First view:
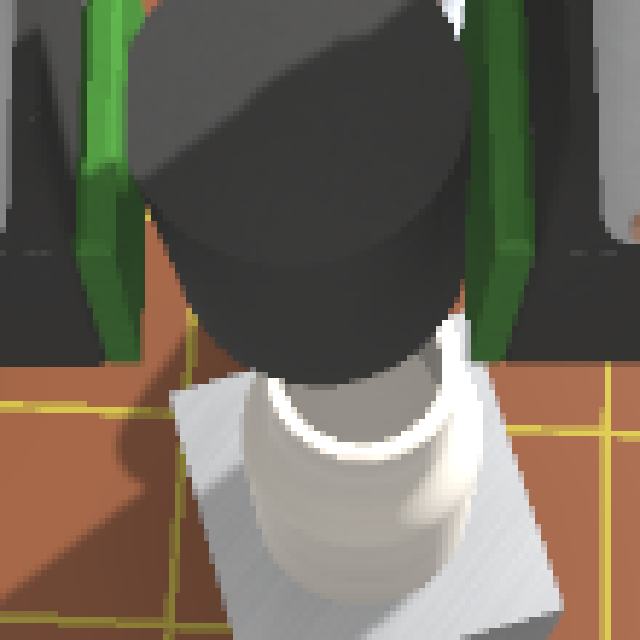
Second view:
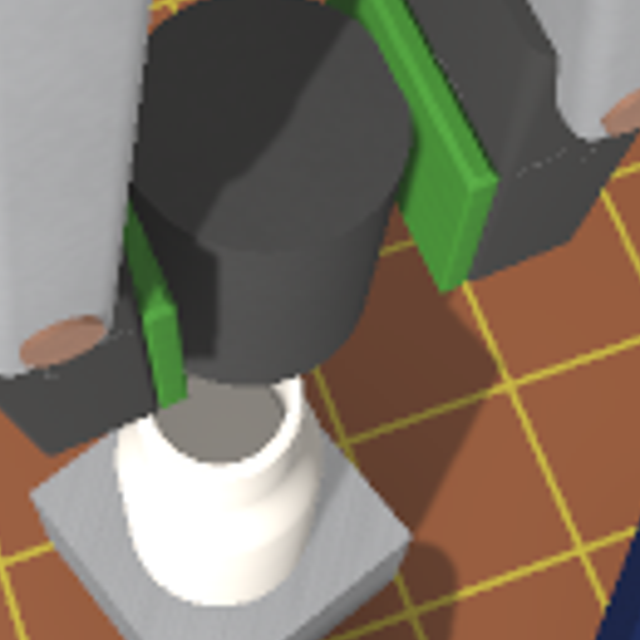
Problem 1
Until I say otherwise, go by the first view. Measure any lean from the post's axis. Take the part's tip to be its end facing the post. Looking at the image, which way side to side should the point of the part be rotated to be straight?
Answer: Left
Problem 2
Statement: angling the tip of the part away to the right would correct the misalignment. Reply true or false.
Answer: false
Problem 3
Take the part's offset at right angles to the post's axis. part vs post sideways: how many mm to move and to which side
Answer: 2.5 mm, right
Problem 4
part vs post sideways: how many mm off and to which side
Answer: 2.5 mm, left
